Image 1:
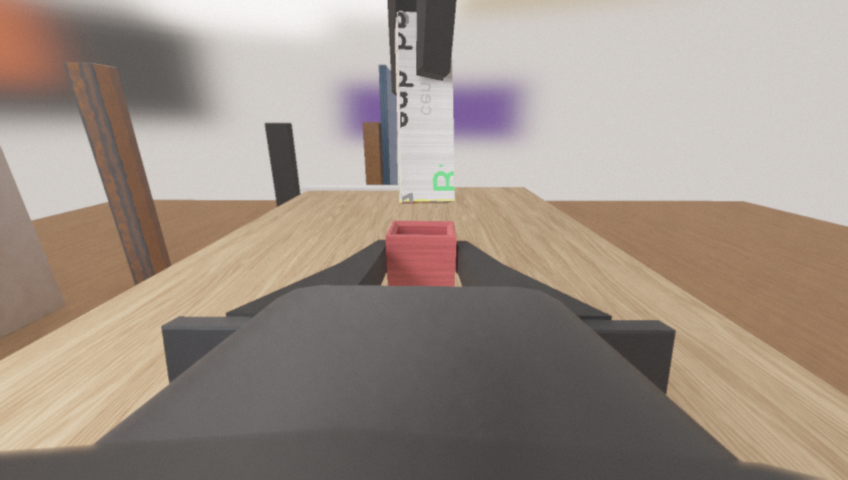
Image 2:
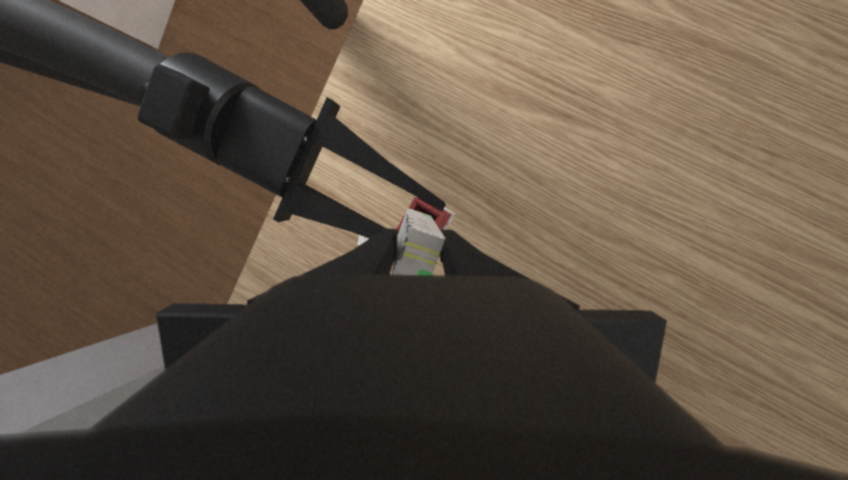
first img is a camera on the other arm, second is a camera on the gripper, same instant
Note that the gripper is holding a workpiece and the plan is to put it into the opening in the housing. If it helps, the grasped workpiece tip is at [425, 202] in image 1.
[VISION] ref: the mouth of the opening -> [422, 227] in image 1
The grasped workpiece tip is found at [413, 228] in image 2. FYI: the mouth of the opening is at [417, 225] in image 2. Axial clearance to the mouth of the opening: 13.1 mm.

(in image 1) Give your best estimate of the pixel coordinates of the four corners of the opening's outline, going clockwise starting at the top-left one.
[398, 222], [447, 222], [448, 233], [394, 233]
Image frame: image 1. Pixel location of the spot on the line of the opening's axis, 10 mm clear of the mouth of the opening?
[422, 208]
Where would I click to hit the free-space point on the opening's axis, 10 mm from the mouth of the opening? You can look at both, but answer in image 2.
[414, 225]
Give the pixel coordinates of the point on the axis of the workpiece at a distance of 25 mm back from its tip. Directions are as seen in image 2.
[414, 234]
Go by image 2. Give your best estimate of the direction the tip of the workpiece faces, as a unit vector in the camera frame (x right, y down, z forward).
[-0.06, -0.19, 0.98]
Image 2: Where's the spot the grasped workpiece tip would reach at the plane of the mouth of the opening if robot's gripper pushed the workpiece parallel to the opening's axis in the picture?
[417, 227]
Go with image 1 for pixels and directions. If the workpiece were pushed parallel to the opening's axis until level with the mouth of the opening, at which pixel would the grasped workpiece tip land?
[425, 227]
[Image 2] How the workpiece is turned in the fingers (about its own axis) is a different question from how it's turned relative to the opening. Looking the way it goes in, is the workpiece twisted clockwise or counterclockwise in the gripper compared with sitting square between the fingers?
It's twisted clockwise in the gripper.
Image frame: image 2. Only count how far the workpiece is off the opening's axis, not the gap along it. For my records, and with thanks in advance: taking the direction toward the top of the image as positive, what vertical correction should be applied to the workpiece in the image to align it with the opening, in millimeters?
+2 mm
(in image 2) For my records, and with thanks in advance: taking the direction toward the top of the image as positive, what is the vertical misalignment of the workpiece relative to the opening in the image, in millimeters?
-2 mm
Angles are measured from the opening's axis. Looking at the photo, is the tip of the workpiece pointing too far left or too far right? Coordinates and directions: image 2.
It's pointing too far left.
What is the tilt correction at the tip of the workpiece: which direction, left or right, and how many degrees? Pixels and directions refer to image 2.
Right, 15°
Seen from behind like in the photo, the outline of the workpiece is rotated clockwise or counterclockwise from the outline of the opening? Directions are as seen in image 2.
counterclockwise
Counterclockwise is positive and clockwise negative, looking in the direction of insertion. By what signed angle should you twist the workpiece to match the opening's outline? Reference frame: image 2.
-11°
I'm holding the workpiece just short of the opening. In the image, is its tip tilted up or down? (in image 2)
Up
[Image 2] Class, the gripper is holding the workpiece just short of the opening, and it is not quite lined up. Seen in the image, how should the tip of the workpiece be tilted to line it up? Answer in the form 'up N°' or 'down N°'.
down 7°
